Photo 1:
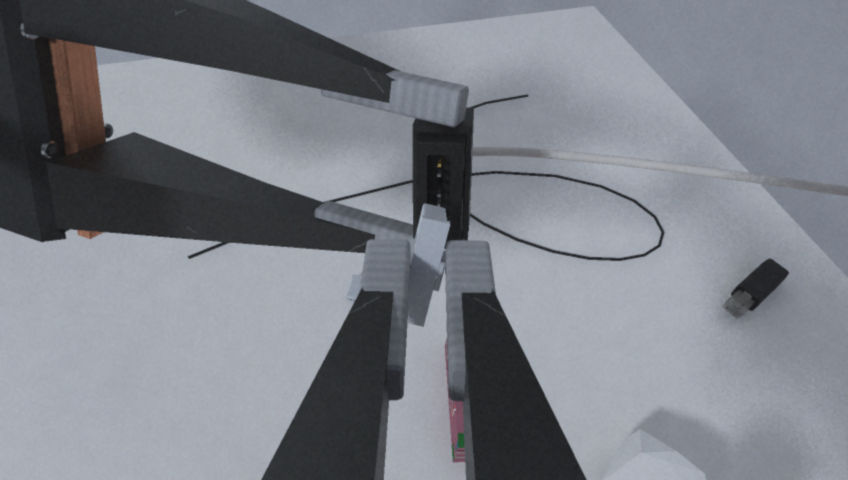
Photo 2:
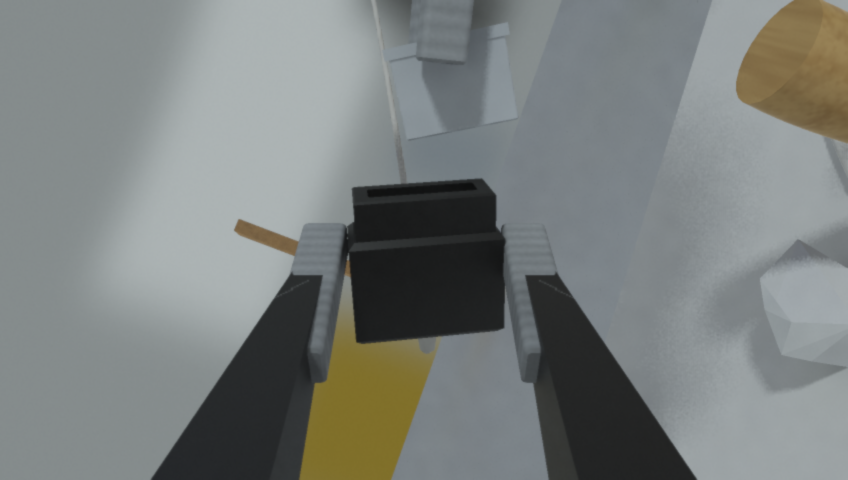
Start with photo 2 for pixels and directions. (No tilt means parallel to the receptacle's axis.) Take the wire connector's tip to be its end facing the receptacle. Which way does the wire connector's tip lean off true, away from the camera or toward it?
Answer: Toward

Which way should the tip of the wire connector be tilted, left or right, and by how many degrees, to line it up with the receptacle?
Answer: Left, 10 degrees

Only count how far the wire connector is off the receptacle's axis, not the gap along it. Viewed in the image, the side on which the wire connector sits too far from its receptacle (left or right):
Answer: Right

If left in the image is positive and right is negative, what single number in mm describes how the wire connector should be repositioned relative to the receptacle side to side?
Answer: +7.9 mm

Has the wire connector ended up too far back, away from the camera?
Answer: No
